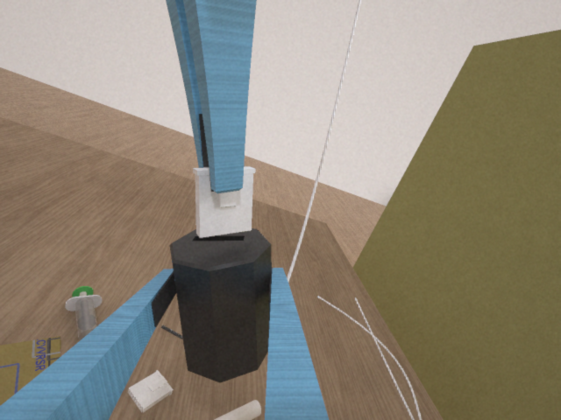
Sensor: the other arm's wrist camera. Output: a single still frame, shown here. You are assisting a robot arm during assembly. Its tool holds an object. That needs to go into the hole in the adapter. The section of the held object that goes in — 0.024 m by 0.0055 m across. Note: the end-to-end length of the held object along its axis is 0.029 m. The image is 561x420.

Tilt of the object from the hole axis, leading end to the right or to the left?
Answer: left
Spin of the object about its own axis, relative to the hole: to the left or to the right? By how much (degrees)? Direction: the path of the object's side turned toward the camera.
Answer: right, 30.5 degrees
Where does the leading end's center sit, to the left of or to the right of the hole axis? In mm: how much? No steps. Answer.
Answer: right, 3 mm
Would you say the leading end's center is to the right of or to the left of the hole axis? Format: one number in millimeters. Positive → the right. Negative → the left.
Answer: 3
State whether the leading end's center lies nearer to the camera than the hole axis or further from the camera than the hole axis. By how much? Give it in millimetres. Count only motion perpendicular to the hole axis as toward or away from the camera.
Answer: nearer, 8 mm
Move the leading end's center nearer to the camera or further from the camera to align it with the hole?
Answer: further
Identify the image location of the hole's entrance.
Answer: (218, 238)
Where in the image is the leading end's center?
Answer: (224, 232)
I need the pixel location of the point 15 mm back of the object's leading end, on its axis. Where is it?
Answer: (224, 200)
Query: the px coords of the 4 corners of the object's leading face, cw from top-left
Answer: (196, 233), (246, 226), (251, 230), (200, 238)
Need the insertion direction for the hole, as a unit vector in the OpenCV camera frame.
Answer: [0.00, 0.94, 0.33]
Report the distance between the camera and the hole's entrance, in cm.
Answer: 14.6 cm
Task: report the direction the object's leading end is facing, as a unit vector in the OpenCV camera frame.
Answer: [-0.06, 0.95, 0.29]
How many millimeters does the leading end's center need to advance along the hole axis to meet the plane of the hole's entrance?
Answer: 6 mm
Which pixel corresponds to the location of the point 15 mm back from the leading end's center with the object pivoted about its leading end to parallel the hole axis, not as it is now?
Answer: (222, 200)
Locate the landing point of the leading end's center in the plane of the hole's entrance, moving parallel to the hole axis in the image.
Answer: (225, 244)
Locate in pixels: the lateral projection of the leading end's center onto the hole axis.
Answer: (217, 226)
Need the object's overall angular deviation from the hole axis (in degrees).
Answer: 4.5 degrees
